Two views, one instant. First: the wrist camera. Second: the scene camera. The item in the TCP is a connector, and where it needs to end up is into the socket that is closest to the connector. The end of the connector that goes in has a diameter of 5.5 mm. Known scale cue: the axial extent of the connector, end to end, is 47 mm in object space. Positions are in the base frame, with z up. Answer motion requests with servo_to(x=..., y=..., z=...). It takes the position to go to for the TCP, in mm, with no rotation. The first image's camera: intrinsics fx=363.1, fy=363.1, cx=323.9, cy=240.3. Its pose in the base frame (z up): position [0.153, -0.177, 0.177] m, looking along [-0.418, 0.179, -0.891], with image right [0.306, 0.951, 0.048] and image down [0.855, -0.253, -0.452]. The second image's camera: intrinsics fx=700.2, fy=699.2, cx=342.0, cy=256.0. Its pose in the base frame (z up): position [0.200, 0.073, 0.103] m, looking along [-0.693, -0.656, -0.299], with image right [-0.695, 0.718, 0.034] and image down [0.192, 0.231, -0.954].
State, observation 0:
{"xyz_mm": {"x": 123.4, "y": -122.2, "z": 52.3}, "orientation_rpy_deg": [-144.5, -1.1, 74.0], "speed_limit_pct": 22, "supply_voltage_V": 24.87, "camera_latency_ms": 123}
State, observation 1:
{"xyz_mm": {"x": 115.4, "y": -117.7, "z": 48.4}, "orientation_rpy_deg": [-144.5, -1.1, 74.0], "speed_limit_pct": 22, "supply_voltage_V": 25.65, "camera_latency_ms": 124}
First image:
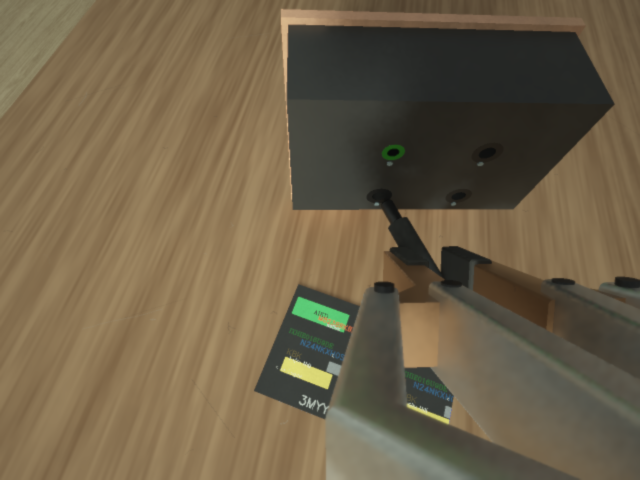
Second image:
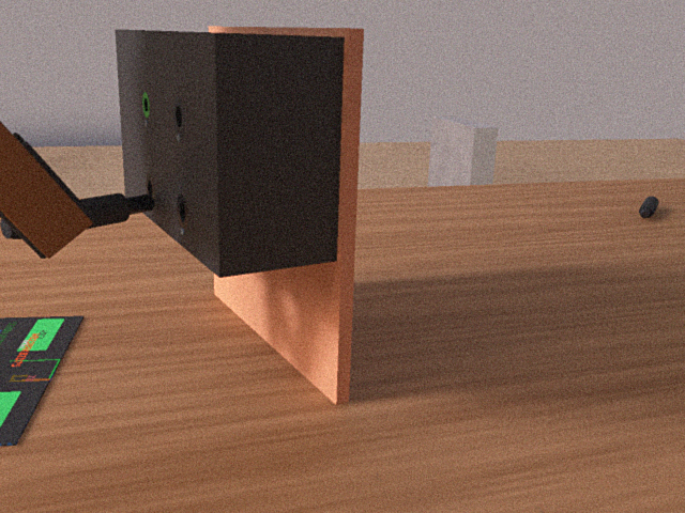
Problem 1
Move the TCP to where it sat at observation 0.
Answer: servo_to(x=123.4, y=-122.2, z=52.3)
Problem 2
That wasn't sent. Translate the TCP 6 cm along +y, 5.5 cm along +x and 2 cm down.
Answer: servo_to(x=170.4, y=-57.7, z=28.4)
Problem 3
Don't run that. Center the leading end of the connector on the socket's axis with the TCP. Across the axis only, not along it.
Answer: servo_to(x=114.5, y=-120.9, z=51.8)
